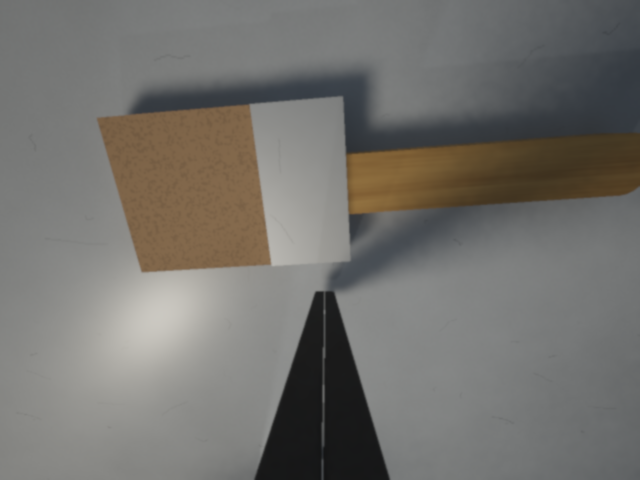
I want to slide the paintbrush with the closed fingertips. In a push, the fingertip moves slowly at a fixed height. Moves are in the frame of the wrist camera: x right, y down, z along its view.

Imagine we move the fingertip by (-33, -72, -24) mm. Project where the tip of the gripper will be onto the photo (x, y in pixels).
(213, 65)

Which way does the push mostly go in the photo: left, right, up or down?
up

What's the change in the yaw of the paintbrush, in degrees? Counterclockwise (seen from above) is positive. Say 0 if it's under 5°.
-38
